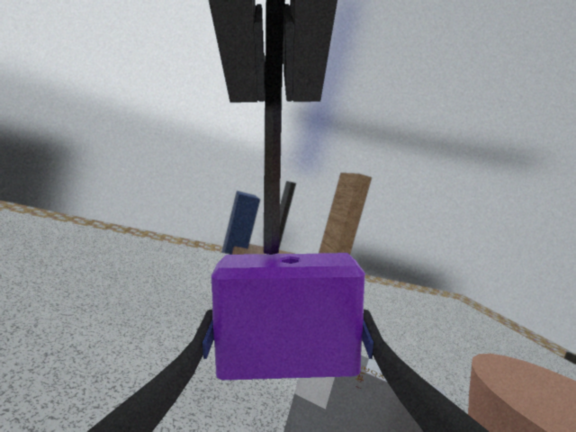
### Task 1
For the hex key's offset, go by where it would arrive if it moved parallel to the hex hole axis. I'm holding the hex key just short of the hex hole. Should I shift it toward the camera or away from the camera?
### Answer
I should shift it toward the camera.

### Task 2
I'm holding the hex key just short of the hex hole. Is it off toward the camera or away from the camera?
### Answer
It's off away from the camera.

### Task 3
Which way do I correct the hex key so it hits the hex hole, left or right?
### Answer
right

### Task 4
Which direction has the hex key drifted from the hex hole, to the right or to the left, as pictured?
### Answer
It has drifted to the left.
